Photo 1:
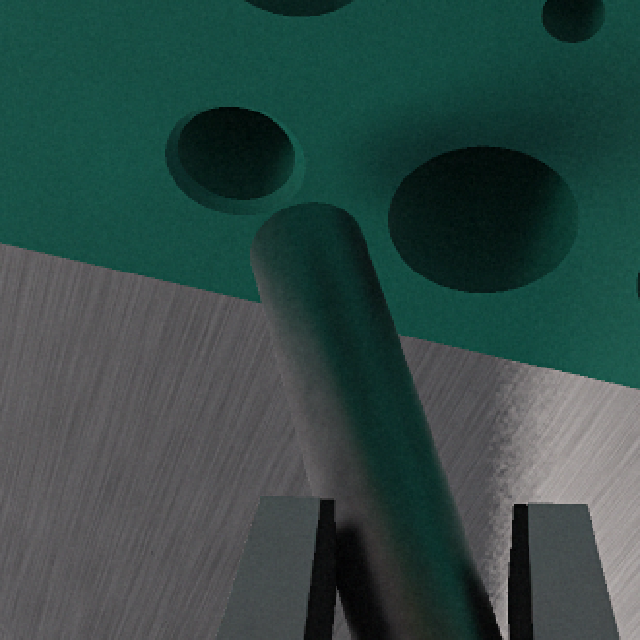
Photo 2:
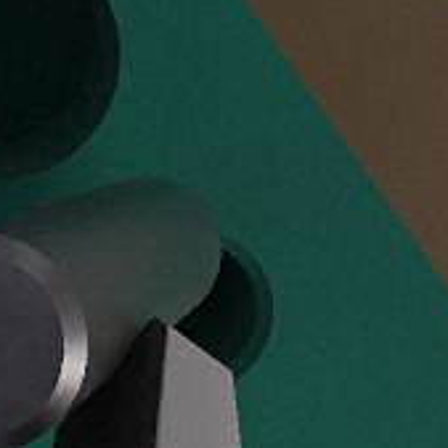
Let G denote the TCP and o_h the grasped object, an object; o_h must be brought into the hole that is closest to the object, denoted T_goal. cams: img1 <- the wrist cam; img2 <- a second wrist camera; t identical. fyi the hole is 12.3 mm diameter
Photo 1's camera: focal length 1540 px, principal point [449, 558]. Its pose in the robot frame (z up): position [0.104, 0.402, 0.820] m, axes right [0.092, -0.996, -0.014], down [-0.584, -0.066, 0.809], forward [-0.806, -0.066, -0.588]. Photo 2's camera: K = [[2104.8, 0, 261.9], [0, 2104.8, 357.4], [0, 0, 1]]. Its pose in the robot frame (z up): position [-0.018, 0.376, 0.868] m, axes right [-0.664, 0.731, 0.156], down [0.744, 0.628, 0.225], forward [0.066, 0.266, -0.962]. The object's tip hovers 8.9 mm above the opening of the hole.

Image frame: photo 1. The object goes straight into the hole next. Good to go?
Not yet. Swing the object's tail end 14° left and 7° farther from the camera, pivoting on its tip. Shift the object 0.008 m left and 0.002 m closer to the camera. Then guide it straight in.
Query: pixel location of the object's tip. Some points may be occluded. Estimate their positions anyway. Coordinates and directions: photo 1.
[305, 244]
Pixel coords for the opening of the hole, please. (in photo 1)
[235, 161]
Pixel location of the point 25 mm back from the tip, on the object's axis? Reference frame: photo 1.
[355, 408]
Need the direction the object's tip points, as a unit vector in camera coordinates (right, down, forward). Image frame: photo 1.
[-0.25, -0.74, 0.63]
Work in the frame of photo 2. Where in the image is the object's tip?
[149, 249]
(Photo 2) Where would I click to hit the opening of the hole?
[189, 312]
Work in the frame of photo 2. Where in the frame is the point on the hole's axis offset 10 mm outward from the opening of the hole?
[204, 338]
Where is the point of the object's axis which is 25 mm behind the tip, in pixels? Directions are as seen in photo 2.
[94, 279]
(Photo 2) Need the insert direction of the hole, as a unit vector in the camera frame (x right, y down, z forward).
[-0.16, -0.23, 0.96]
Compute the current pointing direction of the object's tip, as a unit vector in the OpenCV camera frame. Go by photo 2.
[0.10, -0.13, 0.99]
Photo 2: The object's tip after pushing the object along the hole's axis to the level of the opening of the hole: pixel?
[138, 231]
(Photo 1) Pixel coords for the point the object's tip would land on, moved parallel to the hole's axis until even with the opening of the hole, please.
[311, 186]
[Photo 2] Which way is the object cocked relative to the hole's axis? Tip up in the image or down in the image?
down
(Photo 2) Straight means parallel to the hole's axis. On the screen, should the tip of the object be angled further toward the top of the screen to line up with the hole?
Yes
